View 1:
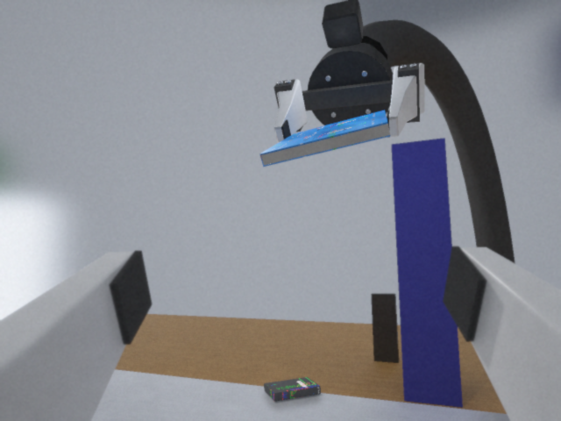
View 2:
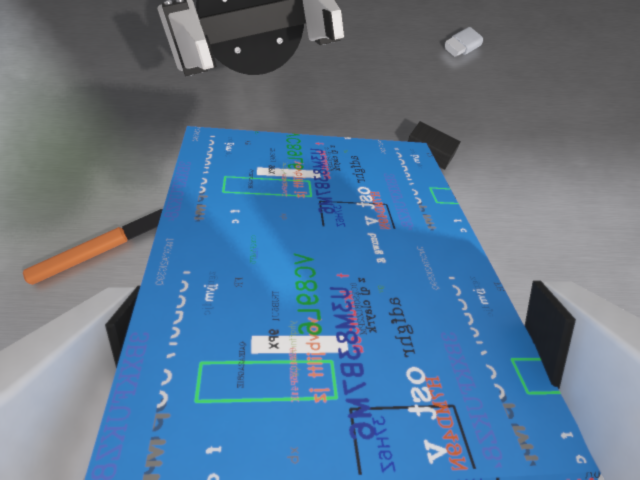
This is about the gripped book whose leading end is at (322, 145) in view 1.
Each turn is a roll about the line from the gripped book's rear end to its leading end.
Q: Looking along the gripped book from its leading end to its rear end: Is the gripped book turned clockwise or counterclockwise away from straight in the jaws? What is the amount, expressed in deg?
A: counterclockwise, 9 degrees
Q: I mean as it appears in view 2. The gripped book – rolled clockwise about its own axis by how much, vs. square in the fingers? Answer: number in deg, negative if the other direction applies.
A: 9
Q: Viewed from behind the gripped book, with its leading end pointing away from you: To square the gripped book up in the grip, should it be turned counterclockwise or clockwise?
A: counterclockwise
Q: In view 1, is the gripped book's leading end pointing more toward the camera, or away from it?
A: toward
